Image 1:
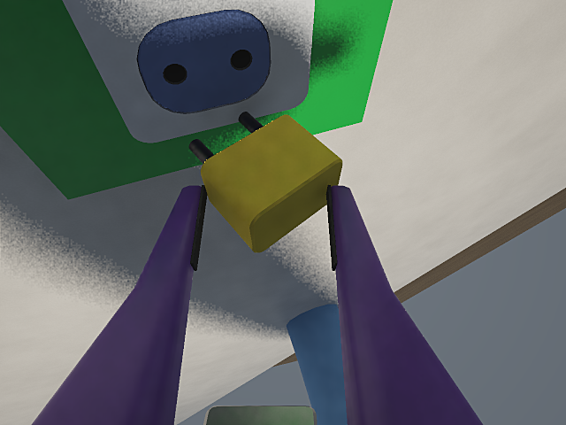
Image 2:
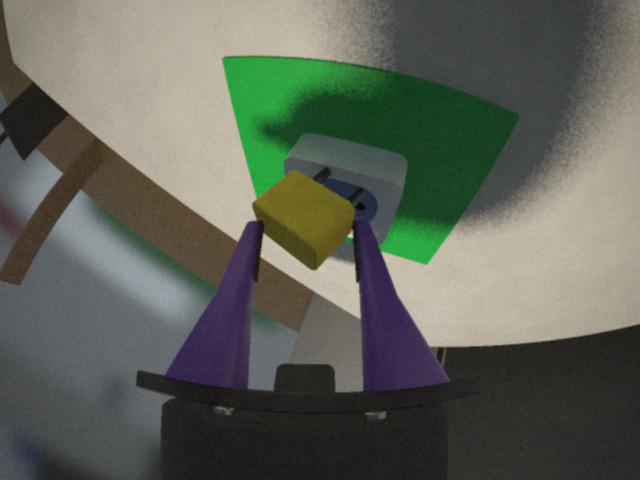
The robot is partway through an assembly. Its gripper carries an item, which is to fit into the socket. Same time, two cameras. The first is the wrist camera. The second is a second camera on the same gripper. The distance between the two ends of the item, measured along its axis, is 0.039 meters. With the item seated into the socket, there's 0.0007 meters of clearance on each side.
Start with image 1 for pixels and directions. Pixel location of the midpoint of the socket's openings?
x=208, y=67
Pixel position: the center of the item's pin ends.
x=219, y=129
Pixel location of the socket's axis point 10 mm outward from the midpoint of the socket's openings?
x=217, y=89
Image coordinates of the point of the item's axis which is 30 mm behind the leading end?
x=278, y=187
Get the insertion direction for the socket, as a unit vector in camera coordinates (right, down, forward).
[-0.33, -0.80, 0.50]
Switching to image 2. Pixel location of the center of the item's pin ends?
x=344, y=180
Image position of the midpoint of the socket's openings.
x=342, y=201
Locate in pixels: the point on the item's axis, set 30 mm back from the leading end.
x=299, y=222
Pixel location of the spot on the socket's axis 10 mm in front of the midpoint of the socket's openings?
x=336, y=216
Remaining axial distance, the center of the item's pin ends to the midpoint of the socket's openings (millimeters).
4.0 mm
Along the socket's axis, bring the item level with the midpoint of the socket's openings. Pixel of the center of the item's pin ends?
x=347, y=174
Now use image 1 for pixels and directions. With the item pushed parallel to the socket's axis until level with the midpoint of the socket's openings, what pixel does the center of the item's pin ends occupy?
x=216, y=121
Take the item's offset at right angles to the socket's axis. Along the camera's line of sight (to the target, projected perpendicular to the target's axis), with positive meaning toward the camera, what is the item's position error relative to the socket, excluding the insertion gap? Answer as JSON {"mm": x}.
{"mm": -19.7}
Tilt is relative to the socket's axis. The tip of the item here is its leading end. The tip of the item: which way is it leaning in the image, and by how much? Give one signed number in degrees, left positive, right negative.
20°
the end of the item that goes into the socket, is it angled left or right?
left
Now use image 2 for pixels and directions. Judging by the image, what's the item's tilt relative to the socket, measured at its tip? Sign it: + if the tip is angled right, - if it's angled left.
20°
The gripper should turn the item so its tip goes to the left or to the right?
So the tip goes to the left.
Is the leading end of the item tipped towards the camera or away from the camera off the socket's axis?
towards
